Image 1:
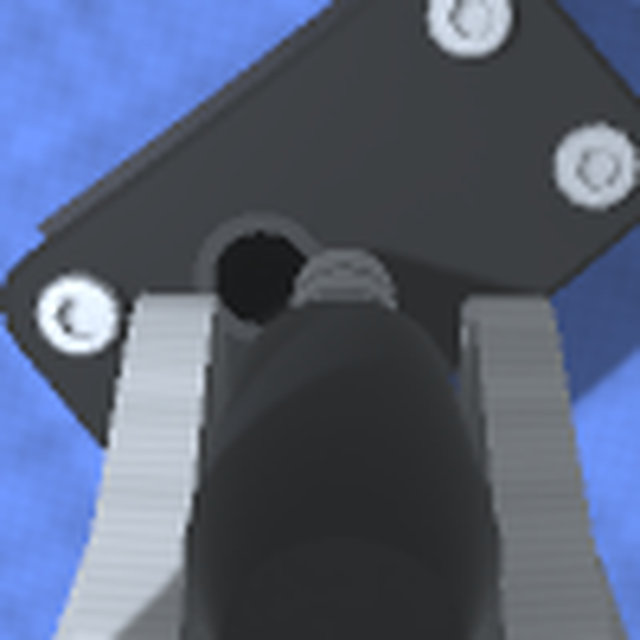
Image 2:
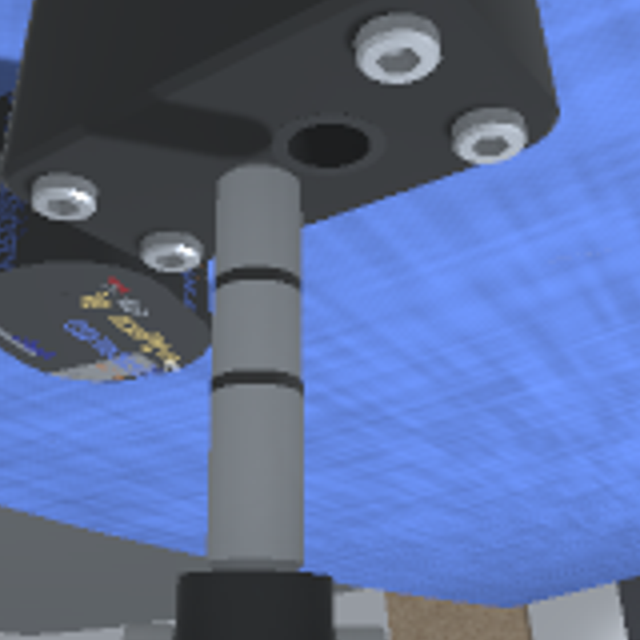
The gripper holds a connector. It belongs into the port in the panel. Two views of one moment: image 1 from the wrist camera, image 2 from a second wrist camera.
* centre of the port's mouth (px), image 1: x=262, y=278
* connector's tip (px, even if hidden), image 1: x=343, y=292
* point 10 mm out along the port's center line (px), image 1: x=253, y=304
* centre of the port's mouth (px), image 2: x=328, y=146
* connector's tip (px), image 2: x=259, y=176
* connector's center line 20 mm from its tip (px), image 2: x=256, y=432
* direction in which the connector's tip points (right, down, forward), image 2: [0.00, -0.86, 0.52]
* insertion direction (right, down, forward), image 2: [0.00, -0.86, 0.52]
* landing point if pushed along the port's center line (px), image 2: x=259, y=142
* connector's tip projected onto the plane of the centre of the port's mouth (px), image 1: x=343, y=285
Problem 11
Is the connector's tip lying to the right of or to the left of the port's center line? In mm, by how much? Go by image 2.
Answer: 5.4 mm left
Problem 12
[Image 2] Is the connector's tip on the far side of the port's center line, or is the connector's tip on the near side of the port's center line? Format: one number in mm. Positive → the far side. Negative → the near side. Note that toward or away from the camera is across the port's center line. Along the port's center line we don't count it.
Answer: -0.6
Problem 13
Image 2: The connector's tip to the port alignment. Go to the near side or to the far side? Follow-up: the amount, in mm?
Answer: 0.6 mm to the far side
